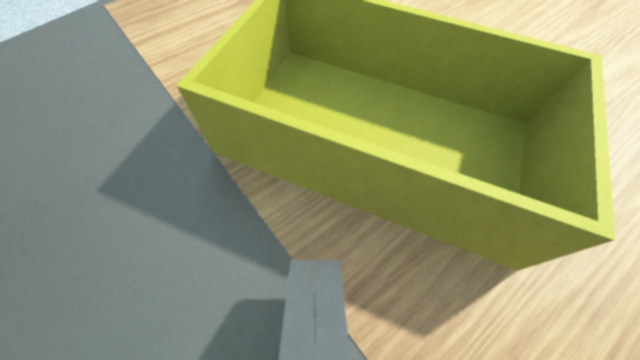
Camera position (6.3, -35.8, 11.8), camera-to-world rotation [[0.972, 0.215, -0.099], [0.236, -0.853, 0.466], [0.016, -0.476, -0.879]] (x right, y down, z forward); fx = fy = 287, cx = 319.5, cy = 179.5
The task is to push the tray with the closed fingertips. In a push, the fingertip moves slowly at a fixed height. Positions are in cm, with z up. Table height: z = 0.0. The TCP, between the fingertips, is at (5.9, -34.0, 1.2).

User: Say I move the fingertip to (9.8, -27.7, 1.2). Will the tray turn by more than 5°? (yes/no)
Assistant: yes

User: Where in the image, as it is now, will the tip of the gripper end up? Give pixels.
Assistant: (436, 154)

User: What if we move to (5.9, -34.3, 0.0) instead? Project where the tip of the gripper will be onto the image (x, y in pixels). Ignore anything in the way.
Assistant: (313, 289)
